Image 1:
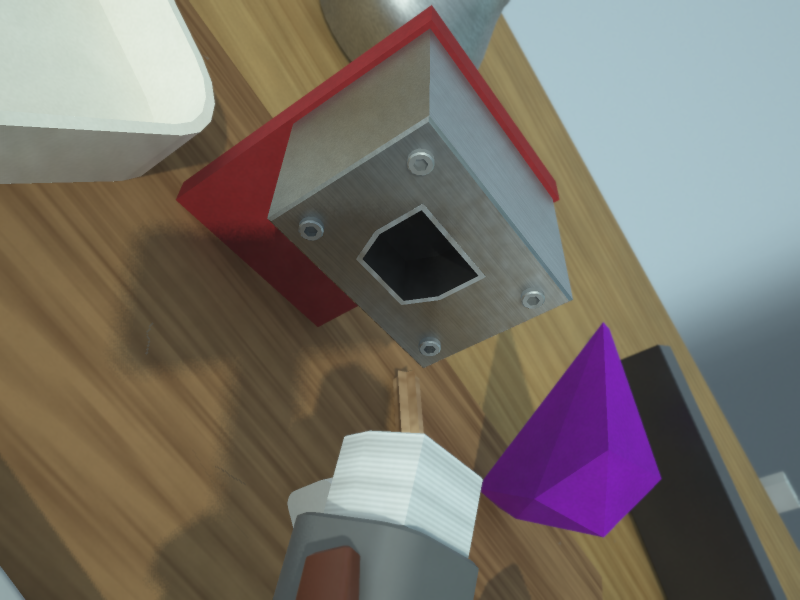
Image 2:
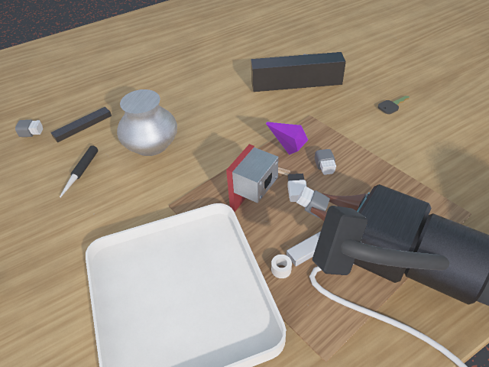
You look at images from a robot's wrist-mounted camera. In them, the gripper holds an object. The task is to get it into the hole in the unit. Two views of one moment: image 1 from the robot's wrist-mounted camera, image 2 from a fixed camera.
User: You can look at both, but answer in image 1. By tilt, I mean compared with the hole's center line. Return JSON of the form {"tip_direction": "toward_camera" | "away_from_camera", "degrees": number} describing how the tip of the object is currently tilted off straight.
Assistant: {"tip_direction": "toward_camera", "degrees": 20}
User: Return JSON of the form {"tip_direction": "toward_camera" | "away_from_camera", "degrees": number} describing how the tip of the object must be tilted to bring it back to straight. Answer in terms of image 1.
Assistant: {"tip_direction": "away_from_camera", "degrees": 20}
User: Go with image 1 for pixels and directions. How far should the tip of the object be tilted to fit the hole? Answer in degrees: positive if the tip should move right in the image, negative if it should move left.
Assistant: -11°
